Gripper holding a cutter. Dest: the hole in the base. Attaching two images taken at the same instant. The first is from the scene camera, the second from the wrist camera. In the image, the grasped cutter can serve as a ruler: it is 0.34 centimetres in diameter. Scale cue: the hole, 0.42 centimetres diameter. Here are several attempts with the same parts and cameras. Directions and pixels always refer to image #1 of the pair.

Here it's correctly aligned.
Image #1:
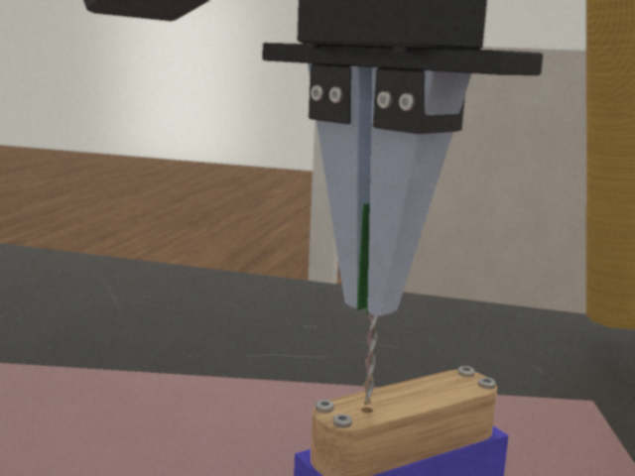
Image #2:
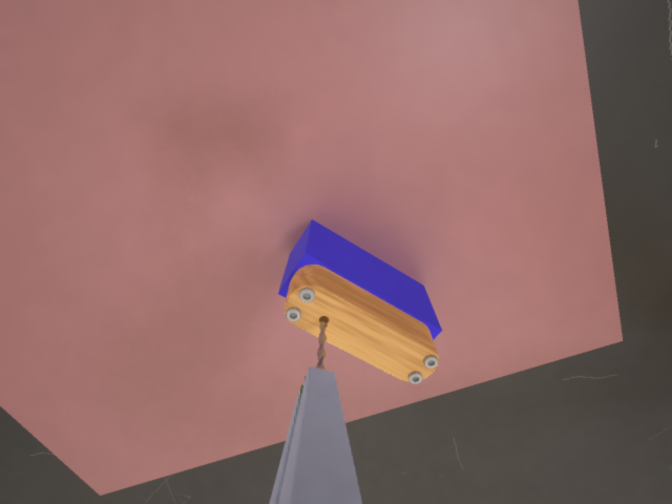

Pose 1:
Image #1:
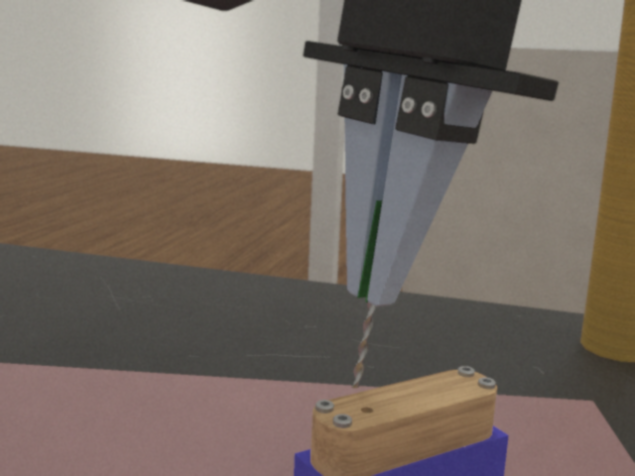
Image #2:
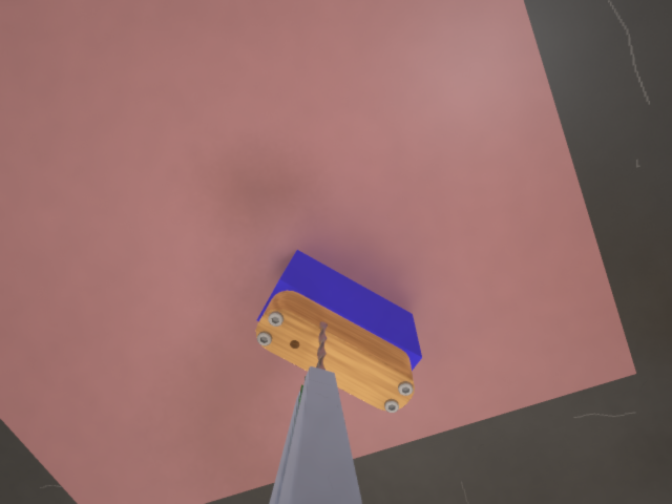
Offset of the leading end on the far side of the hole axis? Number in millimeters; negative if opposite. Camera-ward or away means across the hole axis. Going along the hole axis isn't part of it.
16

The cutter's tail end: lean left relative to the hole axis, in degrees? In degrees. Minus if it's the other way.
-7

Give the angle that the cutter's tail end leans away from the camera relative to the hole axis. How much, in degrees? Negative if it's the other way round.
1

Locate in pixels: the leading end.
[355, 387]

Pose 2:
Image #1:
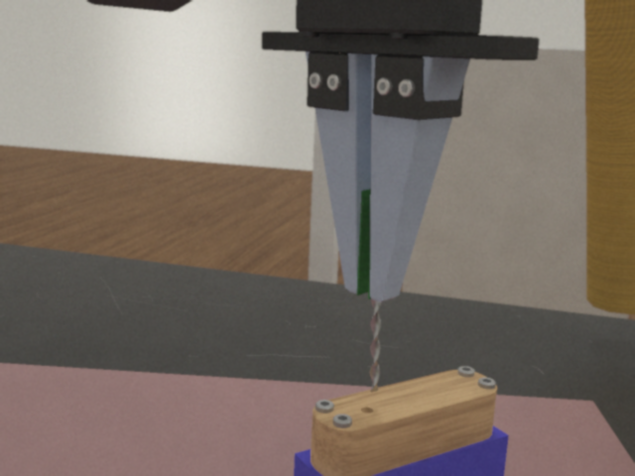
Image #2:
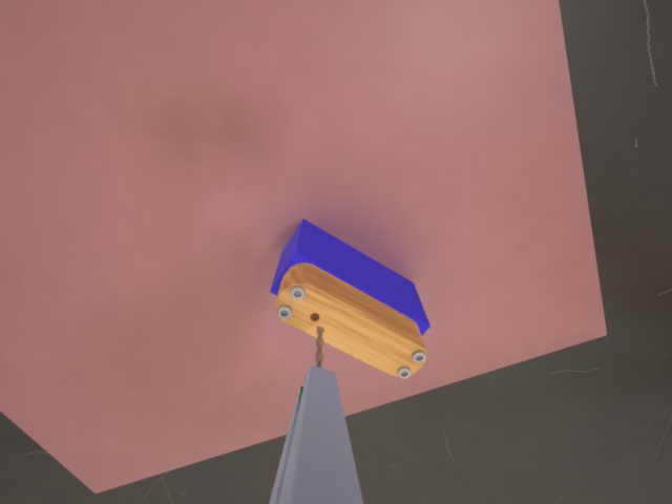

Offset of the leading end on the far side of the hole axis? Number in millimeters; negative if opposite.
2

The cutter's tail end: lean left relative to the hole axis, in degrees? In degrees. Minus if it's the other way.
3

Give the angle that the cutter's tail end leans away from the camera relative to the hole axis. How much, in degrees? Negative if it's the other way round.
2

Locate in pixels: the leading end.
[374, 390]

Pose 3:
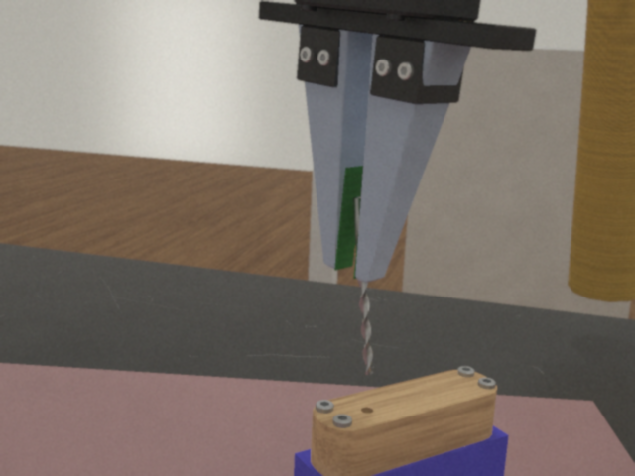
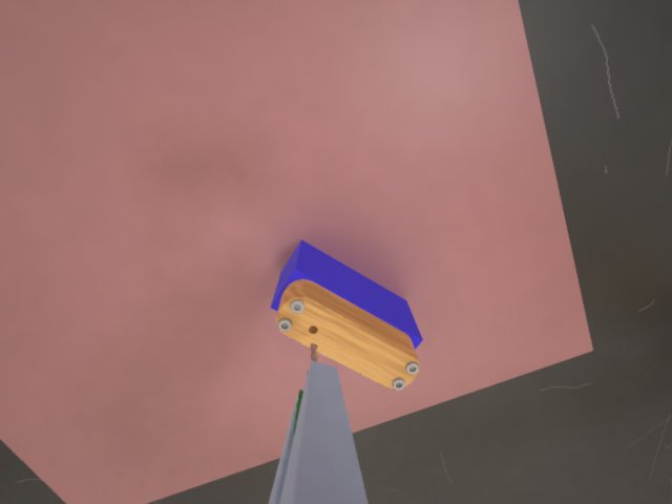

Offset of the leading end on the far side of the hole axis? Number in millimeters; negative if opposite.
1

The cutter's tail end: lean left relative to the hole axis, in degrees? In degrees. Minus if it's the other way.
7

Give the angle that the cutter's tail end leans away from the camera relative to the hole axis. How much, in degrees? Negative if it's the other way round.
7

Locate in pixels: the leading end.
[368, 373]

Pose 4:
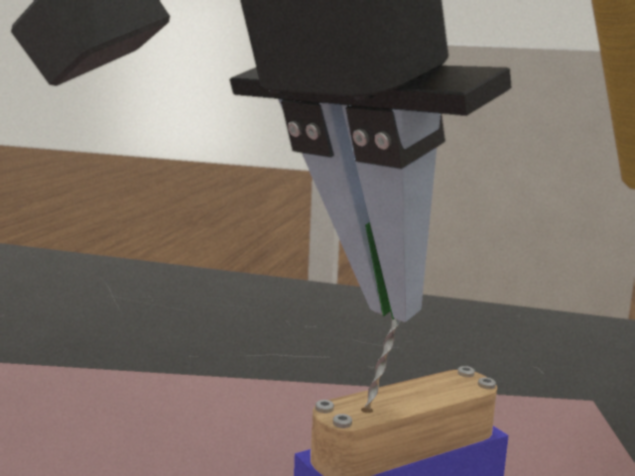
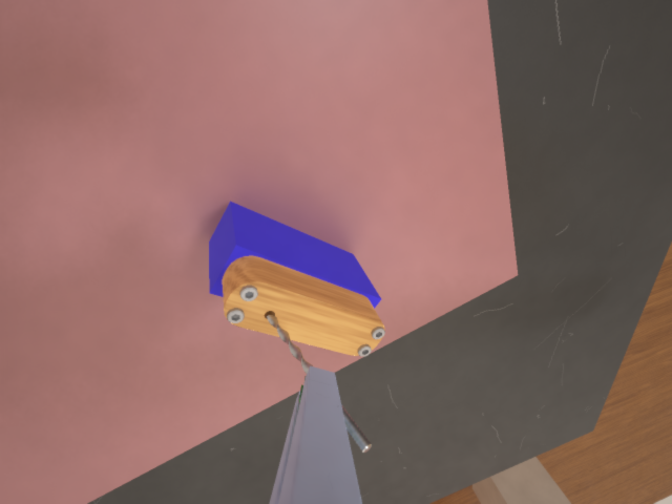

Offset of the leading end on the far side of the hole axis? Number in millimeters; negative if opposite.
0

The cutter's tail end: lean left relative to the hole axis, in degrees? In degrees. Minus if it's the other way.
-14

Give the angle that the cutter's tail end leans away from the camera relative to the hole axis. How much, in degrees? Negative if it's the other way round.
16

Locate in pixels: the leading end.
[367, 407]

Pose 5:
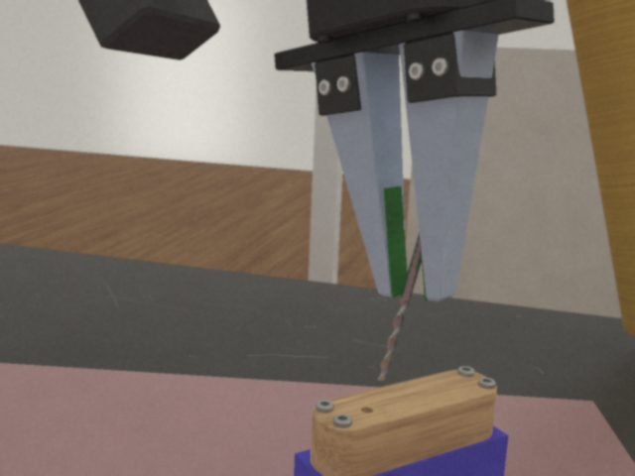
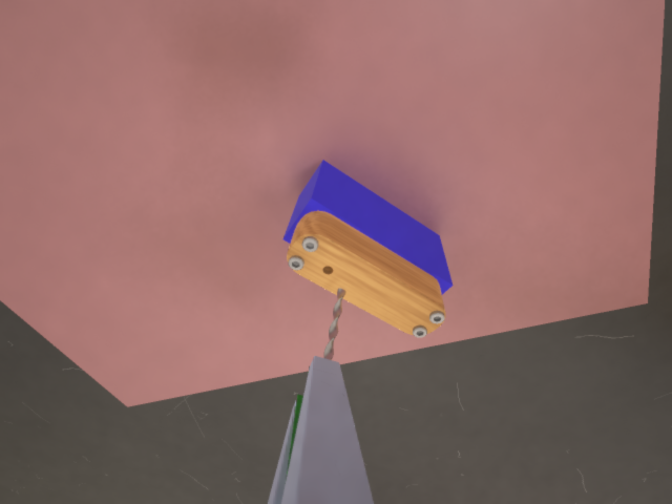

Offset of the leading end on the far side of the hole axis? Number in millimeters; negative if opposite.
5

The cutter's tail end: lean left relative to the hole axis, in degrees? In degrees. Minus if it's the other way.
-10

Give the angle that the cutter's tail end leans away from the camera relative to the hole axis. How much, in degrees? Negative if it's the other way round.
-10

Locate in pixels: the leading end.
[381, 379]
